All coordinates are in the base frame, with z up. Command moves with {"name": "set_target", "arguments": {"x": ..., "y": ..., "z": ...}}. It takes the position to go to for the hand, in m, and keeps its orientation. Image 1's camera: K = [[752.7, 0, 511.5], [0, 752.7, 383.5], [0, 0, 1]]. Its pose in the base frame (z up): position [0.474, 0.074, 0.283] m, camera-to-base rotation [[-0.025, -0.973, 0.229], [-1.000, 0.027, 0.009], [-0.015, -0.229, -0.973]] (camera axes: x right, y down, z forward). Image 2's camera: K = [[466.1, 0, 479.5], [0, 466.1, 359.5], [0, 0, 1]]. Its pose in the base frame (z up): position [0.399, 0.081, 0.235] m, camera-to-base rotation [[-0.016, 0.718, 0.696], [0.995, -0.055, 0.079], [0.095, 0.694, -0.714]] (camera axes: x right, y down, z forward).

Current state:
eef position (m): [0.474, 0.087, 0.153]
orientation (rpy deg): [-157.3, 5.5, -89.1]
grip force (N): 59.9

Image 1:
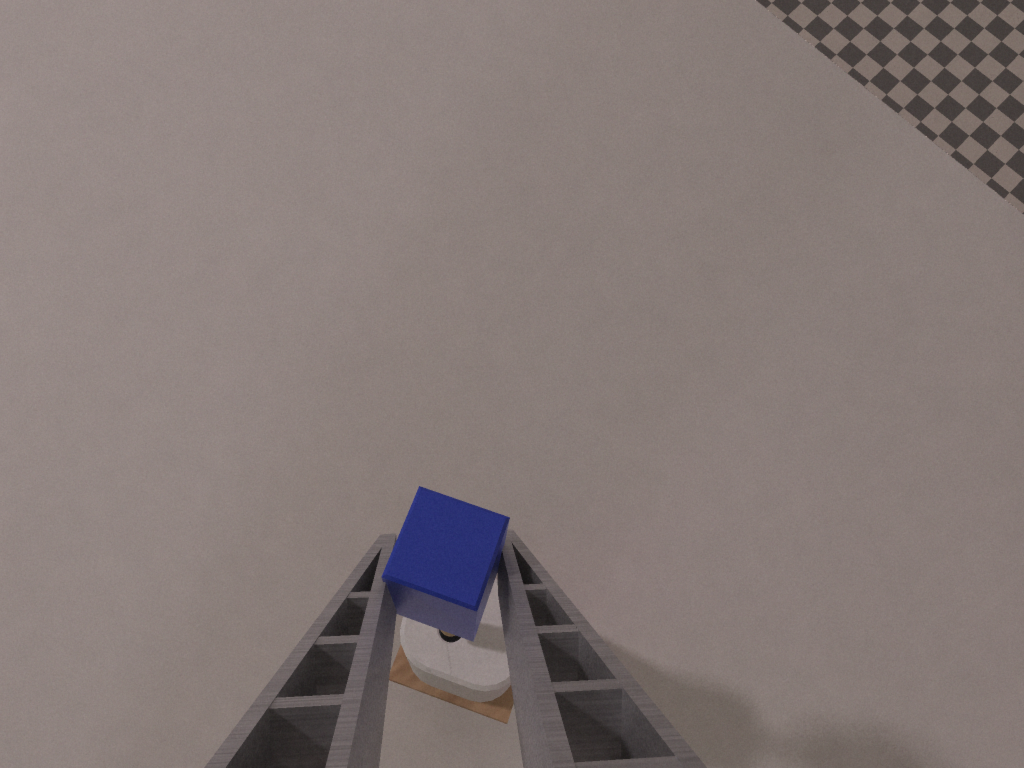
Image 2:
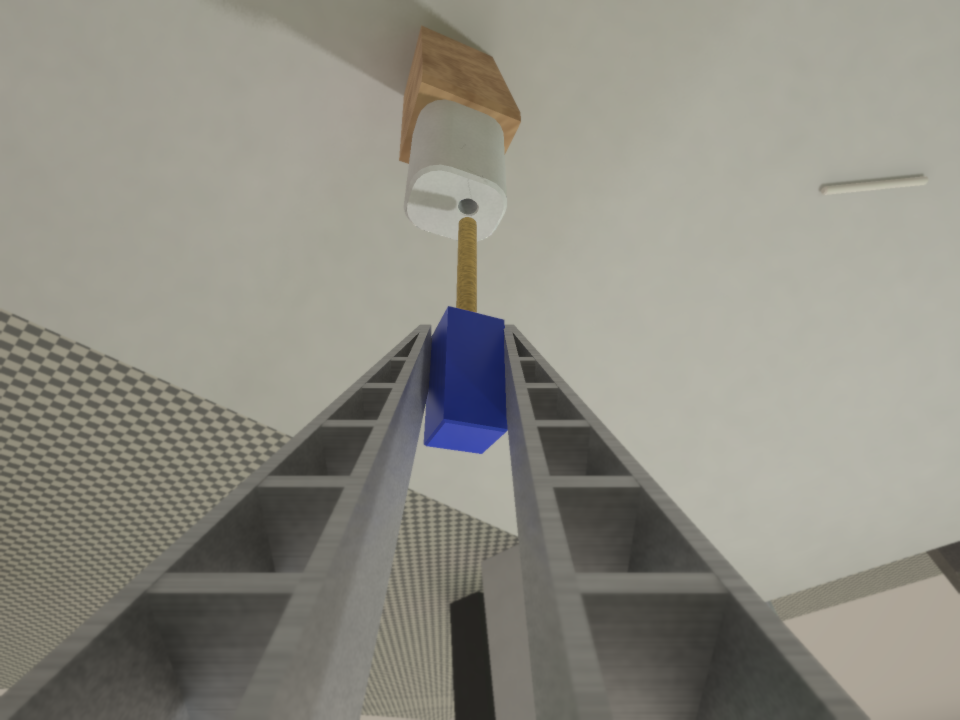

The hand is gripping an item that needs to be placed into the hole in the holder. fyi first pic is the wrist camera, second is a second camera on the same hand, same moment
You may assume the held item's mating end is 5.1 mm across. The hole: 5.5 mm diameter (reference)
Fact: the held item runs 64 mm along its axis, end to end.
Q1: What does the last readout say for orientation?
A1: [-157.3, 5.5, -89.1]
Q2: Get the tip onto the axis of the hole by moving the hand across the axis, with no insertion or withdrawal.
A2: {"name": "set_target", "arguments": {"x": 0.474, "y": 0.087, "z": 0.153}}
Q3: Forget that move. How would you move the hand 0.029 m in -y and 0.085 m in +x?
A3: {"name": "set_target", "arguments": {"x": 0.559, "y": 0.058, "z": 0.153}}
